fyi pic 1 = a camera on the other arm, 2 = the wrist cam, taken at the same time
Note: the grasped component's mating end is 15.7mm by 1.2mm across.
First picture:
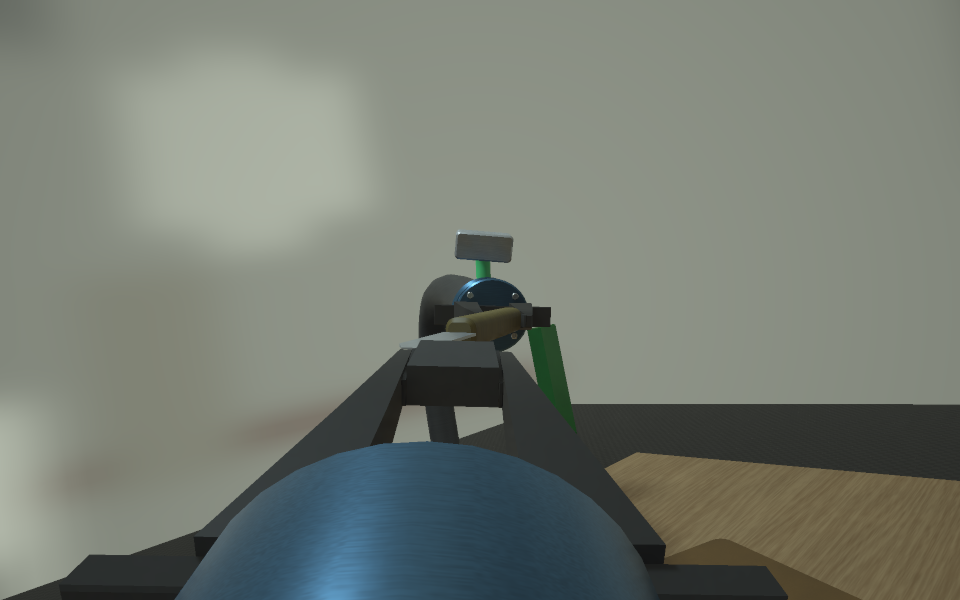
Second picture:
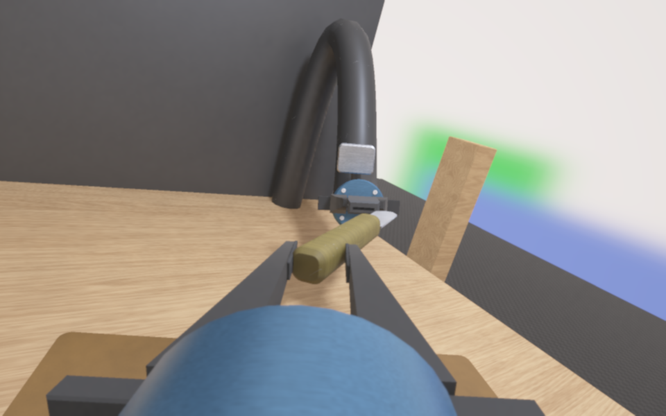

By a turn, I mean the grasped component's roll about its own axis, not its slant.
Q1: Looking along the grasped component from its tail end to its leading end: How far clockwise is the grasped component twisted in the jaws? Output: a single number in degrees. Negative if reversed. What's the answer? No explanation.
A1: 2
